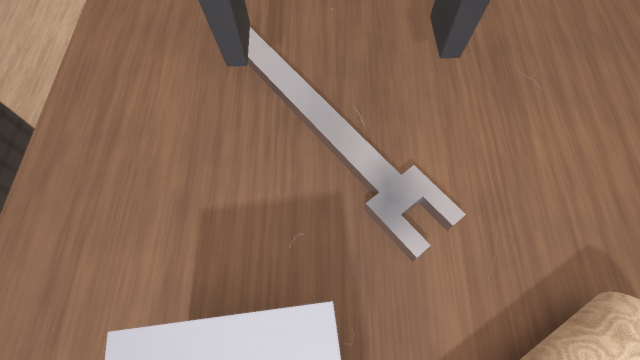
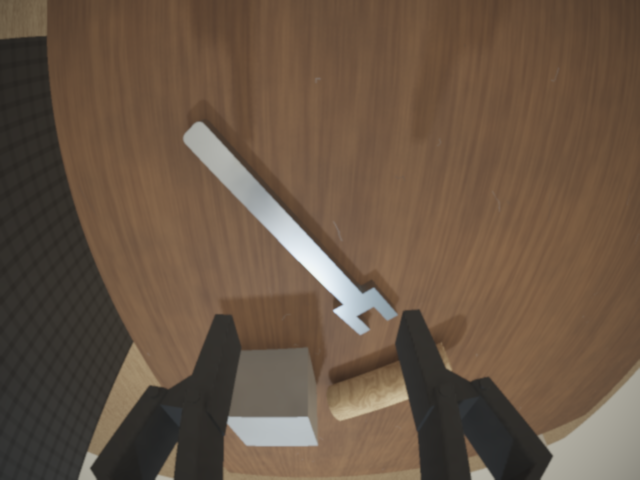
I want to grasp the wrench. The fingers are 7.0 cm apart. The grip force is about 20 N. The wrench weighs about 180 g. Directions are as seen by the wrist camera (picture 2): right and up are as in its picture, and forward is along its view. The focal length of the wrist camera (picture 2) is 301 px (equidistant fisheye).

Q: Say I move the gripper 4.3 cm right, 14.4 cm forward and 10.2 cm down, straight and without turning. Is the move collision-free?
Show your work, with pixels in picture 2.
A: Path of the gripper's tip: (317, 332) to (363, 385)
Height above the table: 6.5 cm to -0.3 cm
After 9.2 cm, a finger hits the plastic cube at (297, 417).
Answer: No.

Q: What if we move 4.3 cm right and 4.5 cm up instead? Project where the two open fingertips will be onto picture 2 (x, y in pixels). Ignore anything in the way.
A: (338, 227) and (487, 225)

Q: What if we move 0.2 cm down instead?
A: (237, 337) and (398, 333)
